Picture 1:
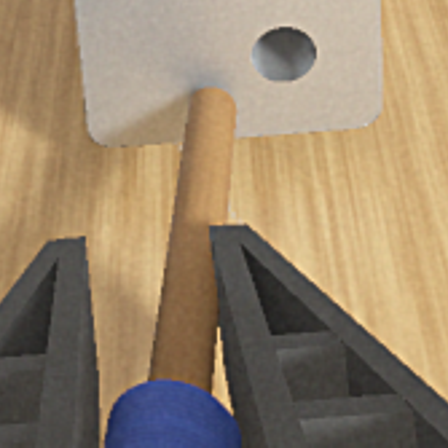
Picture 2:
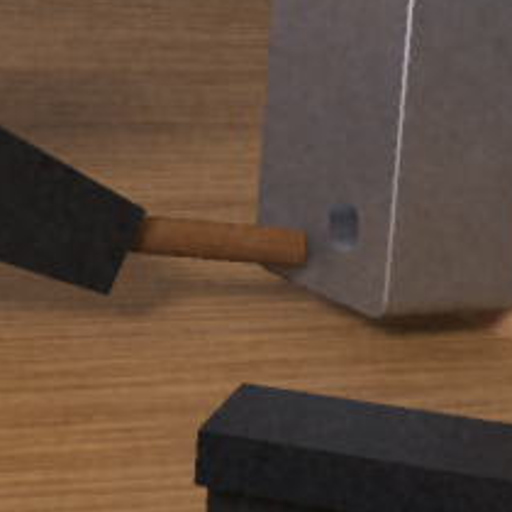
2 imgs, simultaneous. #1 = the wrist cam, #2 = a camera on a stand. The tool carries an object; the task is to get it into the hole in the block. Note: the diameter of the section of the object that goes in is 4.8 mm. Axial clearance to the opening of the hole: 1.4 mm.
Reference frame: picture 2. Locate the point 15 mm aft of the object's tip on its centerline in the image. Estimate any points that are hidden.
(185, 238)

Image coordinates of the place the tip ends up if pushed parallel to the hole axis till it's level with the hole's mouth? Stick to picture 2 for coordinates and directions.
(307, 247)

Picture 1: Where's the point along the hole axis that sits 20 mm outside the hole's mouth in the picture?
(324, 198)

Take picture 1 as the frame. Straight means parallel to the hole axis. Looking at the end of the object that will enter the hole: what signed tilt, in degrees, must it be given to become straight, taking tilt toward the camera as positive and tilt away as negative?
7°

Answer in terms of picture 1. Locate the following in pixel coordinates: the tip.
(212, 108)

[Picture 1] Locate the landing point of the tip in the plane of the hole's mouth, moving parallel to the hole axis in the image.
(210, 99)

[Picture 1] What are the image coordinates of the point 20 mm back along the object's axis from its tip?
(196, 243)

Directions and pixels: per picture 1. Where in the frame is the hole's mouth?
(283, 54)

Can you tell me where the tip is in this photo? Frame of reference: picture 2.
(297, 248)

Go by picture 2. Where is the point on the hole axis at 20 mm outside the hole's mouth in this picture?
(199, 231)

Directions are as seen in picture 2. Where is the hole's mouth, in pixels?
(343, 224)

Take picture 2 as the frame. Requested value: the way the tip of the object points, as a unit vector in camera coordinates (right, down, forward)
[0.97, 0.10, 0.24]

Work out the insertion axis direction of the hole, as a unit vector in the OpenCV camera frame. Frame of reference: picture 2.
[0.92, -0.03, 0.39]

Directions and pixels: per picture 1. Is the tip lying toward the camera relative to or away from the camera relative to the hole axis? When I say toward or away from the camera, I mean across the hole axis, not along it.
Away

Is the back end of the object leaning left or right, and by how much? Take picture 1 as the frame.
Left, 10°
